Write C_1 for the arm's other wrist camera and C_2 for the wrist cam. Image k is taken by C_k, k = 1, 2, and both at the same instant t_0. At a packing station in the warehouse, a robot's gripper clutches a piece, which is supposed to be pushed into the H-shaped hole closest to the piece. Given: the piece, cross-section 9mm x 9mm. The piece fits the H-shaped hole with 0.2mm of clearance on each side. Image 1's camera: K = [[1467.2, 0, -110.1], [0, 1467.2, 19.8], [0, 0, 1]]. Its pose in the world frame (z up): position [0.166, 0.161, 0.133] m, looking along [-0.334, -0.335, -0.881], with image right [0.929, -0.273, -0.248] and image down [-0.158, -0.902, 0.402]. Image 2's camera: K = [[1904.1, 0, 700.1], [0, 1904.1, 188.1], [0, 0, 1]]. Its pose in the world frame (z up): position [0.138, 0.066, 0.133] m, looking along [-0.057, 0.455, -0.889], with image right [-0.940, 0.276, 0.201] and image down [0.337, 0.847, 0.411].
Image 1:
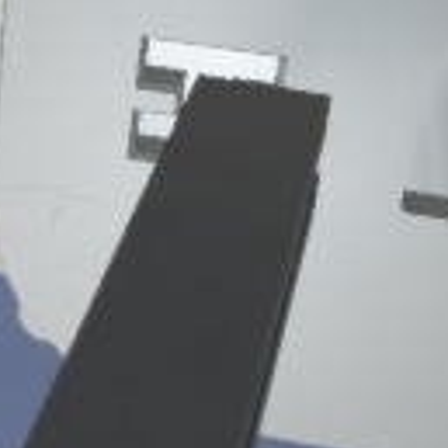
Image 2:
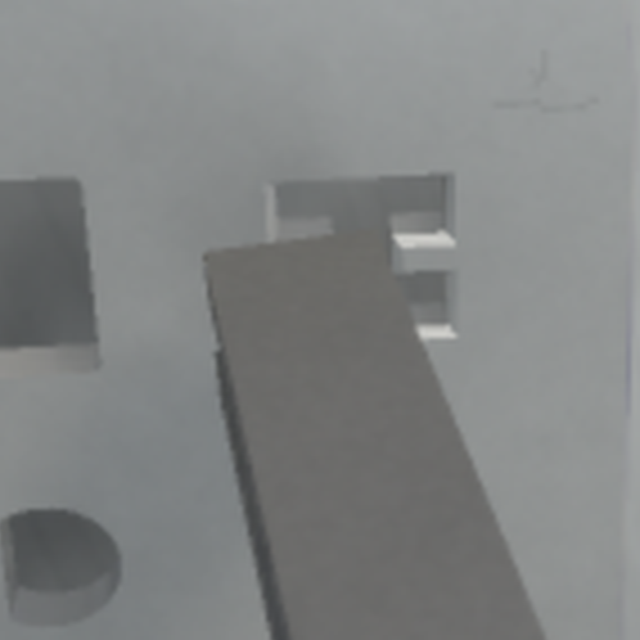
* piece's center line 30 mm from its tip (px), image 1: (168, 395)
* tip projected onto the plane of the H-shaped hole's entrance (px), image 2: (295, 274)
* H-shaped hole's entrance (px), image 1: (204, 109)
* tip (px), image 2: (296, 312)
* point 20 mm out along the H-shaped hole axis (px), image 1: (185, 258)

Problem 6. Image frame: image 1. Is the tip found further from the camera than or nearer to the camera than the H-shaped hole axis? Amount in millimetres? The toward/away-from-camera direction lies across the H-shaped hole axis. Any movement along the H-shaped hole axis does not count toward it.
nearer, 0.3 mm
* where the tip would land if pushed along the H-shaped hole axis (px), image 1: (258, 110)
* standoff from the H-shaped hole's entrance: 4.6 mm

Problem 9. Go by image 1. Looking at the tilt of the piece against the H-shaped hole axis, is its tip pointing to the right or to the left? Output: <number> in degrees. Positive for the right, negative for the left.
7.2

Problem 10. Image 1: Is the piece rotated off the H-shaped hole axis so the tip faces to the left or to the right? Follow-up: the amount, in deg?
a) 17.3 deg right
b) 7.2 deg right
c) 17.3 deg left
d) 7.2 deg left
b
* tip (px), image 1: (257, 140)
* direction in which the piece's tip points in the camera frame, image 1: [0.37, -0.38, 0.85]
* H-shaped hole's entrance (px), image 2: (363, 262)

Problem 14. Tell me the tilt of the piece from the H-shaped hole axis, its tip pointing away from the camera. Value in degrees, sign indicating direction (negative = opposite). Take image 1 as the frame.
0.7
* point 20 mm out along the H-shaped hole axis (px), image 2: (382, 451)

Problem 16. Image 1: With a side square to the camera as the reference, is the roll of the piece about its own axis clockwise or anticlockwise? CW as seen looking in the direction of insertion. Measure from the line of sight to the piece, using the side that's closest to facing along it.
anticlockwise

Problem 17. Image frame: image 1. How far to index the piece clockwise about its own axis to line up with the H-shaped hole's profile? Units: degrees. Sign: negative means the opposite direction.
1.9

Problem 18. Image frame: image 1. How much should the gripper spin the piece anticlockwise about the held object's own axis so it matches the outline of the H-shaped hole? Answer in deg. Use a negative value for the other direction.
-1.9

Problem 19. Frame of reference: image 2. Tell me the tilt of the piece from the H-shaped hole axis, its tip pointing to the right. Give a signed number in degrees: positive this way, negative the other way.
-7.2

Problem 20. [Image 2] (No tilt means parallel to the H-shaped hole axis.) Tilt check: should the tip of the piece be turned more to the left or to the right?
right

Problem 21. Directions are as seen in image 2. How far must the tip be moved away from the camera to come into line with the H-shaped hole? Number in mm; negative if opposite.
-0.5

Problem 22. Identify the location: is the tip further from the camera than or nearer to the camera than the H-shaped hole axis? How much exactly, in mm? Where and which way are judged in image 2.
further, 0.5 mm
